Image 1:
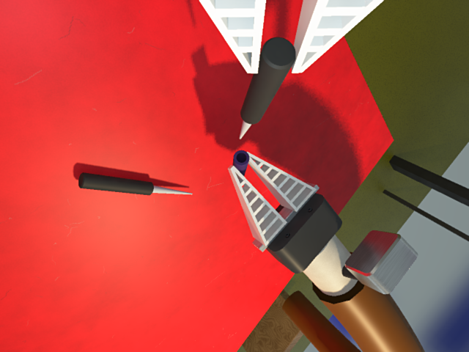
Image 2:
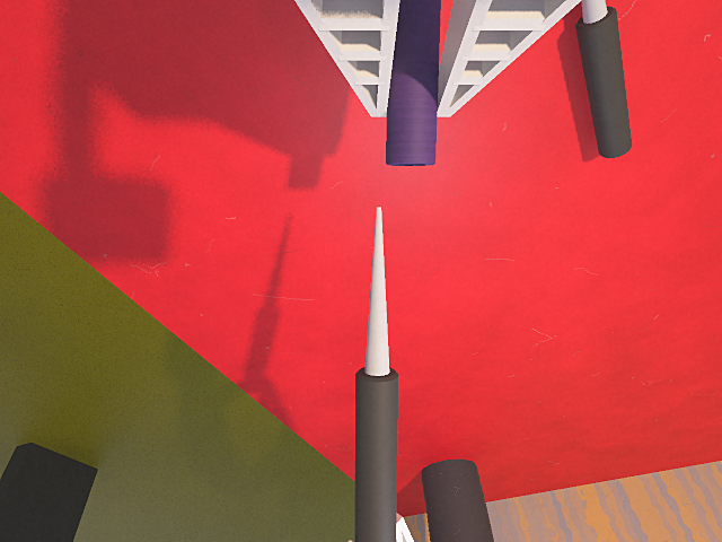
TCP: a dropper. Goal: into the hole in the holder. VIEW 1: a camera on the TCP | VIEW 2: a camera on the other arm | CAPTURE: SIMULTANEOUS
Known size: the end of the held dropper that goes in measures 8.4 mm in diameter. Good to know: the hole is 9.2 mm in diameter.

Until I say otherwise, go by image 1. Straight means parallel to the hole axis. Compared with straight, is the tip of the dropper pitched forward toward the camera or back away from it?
The tip is pitched back away from the camera.

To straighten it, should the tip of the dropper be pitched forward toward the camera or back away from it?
The tip should be pitched forward toward the camera.

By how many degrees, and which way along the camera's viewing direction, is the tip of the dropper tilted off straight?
3° away from the camera

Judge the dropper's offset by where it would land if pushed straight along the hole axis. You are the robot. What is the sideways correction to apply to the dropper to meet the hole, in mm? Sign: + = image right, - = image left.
+4.1 mm

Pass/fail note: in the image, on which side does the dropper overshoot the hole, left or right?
Left

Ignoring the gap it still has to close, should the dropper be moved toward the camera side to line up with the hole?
Yes

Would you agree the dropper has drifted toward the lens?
No

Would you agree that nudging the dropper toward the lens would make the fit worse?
No

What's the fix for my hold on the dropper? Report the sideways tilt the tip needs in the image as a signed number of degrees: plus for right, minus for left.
5°

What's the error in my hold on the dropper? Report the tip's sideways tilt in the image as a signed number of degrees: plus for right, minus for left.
-5°
